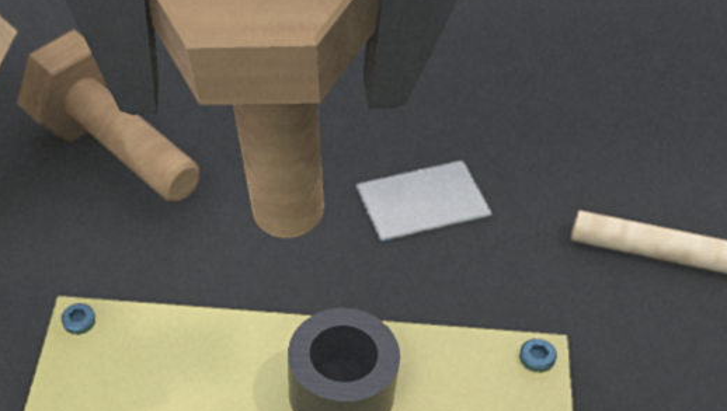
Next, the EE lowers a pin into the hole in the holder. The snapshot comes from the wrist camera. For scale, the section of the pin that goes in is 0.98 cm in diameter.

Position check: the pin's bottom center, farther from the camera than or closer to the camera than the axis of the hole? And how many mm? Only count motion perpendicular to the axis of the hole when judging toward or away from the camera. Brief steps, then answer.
Bottom at (288, 210), hole at (343, 353)
Gap along the axis ≈ 36.2 mm
Pushed straight in, it lands at (290, 356)
Its miss has a component of 4.9 px closer to the camera
Scale that way ≈ 5.03 px/mm
Offset = 4.9 / 5.03 = 1.0 mm
Answer: Closer, 1.0 mm
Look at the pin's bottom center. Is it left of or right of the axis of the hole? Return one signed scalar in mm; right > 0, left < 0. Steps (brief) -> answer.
Bottom at (288, 210), hole at (343, 353)
Gap along the axis ≈ 36.2 mm
Pushed straight in, it lands at (290, 356)
Its miss has a component of 53.7 px left
Scale that way ≈ 6.06 px/mm
Offset = 53.7 / 6.06 = 8.9 mm
Answer: -8.9
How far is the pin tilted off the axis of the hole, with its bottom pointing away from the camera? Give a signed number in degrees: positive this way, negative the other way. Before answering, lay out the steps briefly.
Bottom at (288, 210)
30 mm back along its center line: (271, 65)
If it were straight, that would be at (286, 31)
The difference has a component of 30.7 px closer to the camera
At about 5.92 px/mm, that's 30.7 / 5.92 = 5.2 mm
Its back end leans asin(5.2 / 30) = 10° that way, so its bottom points farther from the camera
Answer: 10
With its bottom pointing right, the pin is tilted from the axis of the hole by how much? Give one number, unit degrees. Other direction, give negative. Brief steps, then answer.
Bottom at (288, 210)
30 mm back along its center line: (271, 65)
If it were straight, that would be at (286, 31)
The difference has a component of 13.6 px left
At about 9.01 px/mm, that's 13.6 / 9.01 = 1.5 mm
Its back end leans asin(1.5 / 30) = 3° that way, so its bottom points right
Answer: 3
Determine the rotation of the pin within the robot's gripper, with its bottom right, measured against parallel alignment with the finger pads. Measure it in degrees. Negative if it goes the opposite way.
6
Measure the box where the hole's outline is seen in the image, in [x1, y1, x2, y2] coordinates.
[309, 325, 378, 382]
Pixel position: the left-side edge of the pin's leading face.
(260, 210)
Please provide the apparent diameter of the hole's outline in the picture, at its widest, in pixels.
69 px
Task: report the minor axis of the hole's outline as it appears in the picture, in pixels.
56 px
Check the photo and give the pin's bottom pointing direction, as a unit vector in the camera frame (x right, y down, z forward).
[0.12, 0.43, 0.89]
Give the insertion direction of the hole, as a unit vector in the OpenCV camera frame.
[0.06, 0.58, 0.81]
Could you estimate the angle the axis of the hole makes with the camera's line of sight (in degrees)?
34°
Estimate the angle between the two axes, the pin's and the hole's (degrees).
10°
